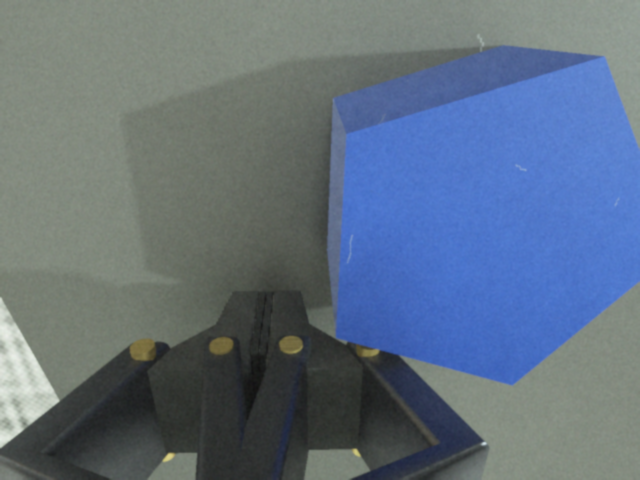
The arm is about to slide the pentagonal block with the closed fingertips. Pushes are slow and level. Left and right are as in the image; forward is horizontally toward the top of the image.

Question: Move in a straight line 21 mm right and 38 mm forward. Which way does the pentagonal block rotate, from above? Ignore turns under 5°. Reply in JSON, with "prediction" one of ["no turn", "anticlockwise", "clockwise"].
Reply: {"prediction": "clockwise"}
